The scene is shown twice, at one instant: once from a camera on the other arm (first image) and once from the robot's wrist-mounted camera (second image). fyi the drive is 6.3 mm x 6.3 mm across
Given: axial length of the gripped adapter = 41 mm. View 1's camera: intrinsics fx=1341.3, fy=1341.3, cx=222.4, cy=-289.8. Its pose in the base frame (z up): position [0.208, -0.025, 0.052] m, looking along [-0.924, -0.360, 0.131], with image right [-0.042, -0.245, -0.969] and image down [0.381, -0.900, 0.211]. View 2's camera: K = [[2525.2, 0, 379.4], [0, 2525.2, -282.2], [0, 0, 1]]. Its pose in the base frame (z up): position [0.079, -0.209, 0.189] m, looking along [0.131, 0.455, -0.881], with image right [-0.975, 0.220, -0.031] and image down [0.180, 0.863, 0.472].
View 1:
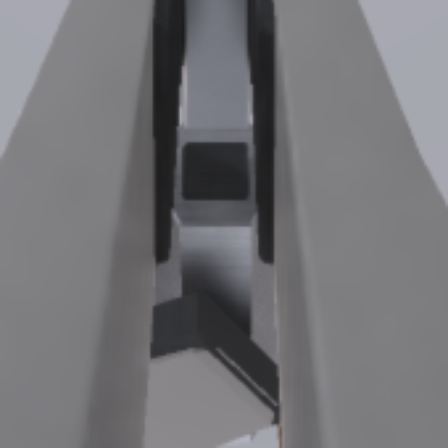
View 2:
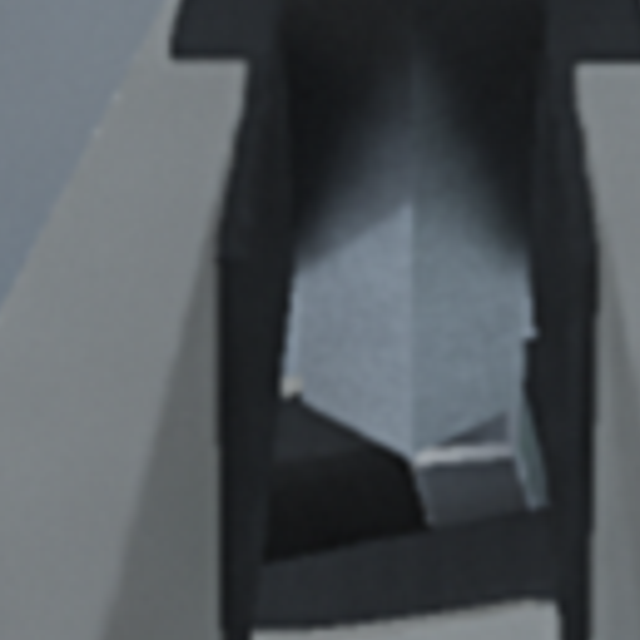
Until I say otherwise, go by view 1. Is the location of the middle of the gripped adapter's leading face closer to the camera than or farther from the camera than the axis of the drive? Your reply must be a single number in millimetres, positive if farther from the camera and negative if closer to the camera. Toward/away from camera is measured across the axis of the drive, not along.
-1.9

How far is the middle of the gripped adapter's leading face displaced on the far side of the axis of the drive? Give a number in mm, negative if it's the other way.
-1.9

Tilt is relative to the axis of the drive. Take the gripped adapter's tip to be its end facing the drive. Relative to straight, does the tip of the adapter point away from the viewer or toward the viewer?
toward

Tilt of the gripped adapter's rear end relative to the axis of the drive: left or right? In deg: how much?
0 deg

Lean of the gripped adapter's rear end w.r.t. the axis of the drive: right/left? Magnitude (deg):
0 deg

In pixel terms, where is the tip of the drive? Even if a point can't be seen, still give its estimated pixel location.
(216, 109)

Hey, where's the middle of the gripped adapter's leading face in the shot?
(215, 170)

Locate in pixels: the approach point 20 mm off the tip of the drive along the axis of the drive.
(217, 258)

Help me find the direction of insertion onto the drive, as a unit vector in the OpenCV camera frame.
[0.00, -0.91, -0.42]

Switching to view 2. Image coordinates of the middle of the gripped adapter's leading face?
(412, 351)

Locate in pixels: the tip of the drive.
(462, 406)

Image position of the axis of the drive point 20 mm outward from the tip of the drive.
(403, 198)

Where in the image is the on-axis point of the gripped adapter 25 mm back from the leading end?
(412, 63)

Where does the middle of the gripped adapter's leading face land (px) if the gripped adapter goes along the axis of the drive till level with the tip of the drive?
(429, 410)

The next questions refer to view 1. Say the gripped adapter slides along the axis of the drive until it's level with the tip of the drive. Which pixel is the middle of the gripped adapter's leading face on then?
(215, 123)
